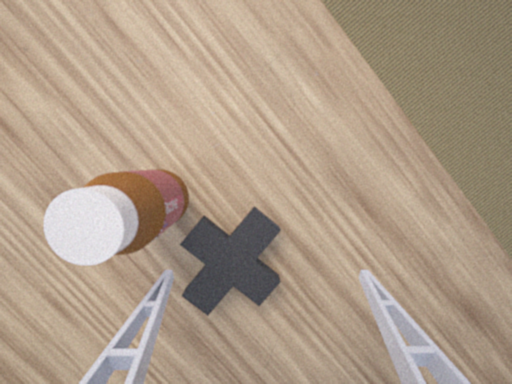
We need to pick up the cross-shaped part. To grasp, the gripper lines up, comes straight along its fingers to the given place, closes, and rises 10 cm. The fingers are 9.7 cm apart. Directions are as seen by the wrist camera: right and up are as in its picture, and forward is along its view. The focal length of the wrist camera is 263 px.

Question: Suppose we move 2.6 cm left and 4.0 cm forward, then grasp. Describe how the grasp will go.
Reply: It's held firmly, and lifts cleanly.
